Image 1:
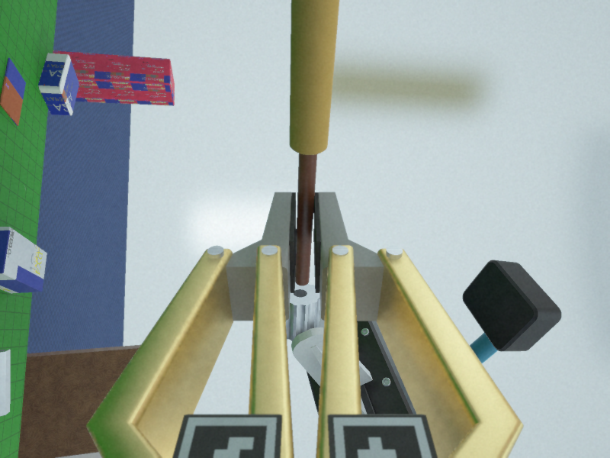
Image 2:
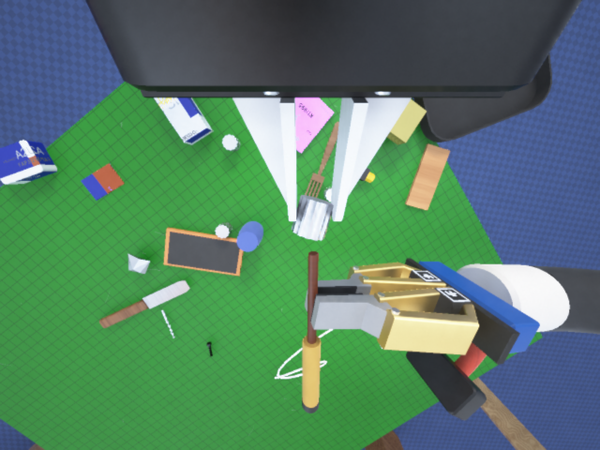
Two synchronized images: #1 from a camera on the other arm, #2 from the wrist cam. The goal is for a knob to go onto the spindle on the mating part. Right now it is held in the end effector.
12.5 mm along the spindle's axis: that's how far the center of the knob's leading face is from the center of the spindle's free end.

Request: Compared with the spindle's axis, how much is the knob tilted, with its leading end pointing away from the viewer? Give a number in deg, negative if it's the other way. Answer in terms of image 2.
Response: -5

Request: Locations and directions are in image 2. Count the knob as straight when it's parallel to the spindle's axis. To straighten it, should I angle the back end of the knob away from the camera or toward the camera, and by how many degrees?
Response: Toward the camera, 5 degrees

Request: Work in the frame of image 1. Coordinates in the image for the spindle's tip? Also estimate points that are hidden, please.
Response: (302, 281)

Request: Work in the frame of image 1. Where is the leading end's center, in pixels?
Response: (300, 293)

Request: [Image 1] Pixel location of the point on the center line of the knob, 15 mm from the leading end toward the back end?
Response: (299, 319)

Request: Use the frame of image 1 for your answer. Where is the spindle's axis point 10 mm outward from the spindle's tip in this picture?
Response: (301, 295)

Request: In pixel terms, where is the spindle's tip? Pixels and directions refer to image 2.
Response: (313, 252)

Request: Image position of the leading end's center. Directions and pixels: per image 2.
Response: (307, 233)

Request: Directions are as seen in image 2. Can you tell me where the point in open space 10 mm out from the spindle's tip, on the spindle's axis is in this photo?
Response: (313, 237)

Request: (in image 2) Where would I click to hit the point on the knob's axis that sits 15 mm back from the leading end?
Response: (314, 209)

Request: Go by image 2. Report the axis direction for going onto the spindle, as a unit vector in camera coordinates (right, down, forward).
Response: [0.00, 0.95, 0.30]

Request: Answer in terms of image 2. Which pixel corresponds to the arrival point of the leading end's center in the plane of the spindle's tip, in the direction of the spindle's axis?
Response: (307, 253)

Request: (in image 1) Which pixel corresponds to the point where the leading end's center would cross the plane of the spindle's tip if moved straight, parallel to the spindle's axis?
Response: (301, 275)
